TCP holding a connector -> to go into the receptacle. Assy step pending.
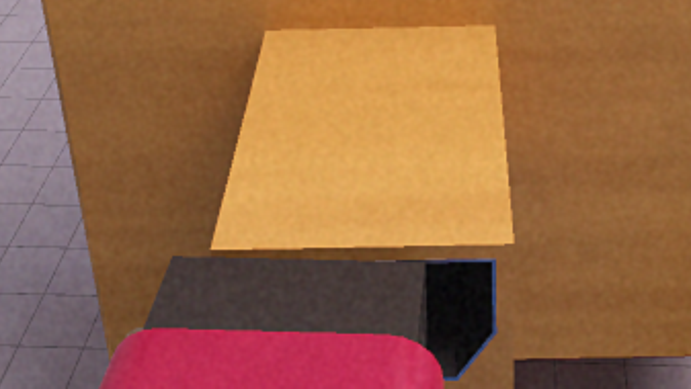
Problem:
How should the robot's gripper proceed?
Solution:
Tilt the connector's back end 4 degrees right and 2 degrees away from the camera, pivoting on its leading end. Move the connector 6 mm right and 1 mm away from the camera. Then push it straight in.
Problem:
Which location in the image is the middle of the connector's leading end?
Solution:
[303, 317]
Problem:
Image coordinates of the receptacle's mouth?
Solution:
[367, 322]
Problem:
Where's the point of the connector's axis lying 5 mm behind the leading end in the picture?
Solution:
[293, 361]
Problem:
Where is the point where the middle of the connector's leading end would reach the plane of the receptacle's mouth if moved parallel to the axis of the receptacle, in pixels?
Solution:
[304, 307]
